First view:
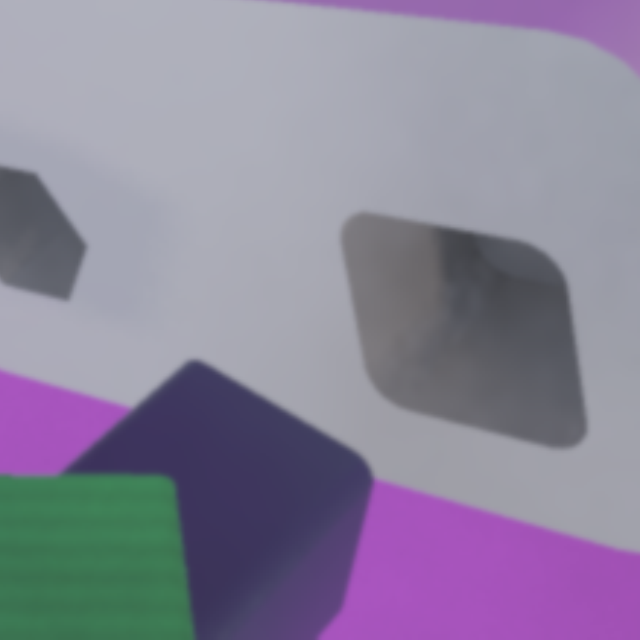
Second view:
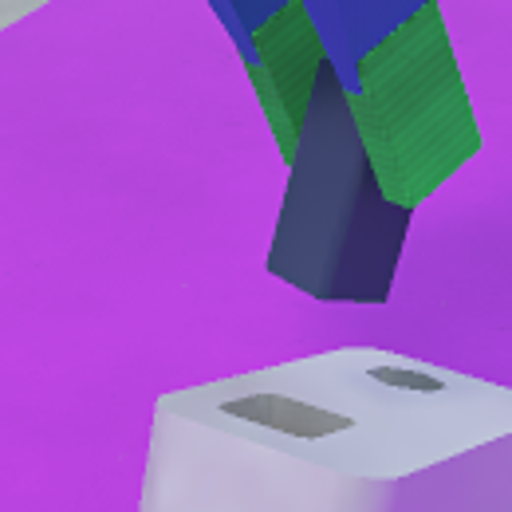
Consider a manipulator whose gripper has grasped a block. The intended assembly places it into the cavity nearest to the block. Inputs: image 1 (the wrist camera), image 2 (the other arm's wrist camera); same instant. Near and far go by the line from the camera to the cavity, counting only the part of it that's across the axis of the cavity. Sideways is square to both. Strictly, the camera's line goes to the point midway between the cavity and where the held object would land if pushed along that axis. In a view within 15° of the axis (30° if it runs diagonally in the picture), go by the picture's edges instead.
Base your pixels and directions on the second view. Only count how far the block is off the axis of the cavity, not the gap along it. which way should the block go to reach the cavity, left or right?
left

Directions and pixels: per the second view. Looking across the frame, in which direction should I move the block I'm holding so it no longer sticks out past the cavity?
To the left.

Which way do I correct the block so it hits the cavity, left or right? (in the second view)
left

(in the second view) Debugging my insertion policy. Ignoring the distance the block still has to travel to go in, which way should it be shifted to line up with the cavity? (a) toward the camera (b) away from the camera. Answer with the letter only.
a

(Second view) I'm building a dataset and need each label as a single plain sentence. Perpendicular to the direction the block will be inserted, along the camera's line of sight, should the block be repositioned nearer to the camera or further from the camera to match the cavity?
It should be repositioned nearer to the camera.

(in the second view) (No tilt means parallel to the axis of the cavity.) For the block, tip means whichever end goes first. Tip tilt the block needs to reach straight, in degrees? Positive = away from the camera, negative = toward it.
-2°

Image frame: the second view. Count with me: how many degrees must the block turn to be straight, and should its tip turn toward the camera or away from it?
2 degrees, toward the camera.

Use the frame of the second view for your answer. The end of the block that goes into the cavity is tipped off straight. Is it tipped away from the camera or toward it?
away

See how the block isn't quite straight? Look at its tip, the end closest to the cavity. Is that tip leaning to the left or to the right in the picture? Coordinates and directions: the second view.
Left

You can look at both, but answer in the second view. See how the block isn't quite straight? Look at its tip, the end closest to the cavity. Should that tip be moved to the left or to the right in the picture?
Right
